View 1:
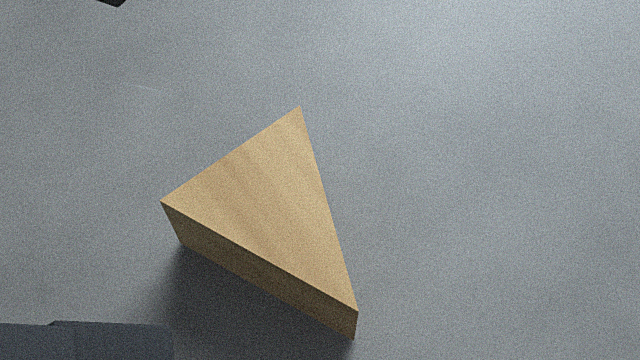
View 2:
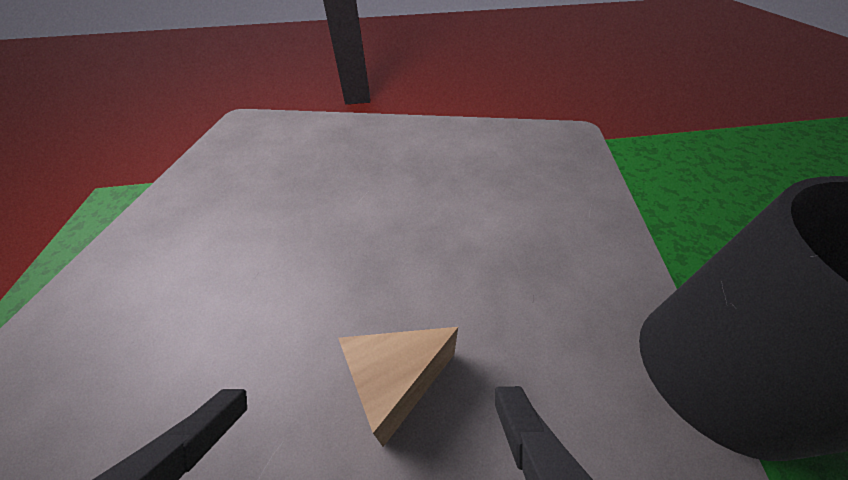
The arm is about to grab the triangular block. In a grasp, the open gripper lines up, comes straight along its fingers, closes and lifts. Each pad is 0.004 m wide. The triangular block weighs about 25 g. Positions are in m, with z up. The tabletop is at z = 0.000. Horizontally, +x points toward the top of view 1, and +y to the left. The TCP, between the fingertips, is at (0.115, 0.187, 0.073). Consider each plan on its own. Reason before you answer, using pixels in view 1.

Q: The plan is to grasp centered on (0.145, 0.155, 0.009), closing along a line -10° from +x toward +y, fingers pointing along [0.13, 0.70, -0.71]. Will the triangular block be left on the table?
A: Open fingertips: (277, 273) and (325, 39)
Their height above the table: 0.009 m
Way in: a finger hits the triangular block at (351, 289).
Answer: Yes

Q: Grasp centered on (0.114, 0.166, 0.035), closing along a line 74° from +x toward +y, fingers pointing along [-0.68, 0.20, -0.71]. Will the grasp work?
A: Open fingertips: (112, 179) and (400, 259)
Their height above the table: 0.035 m
Way in: clear.
The fingers overlap it by 0.002 m from their tips.
They meet a corner or a slope.
That's too steep for friction to hold.
Answer: No
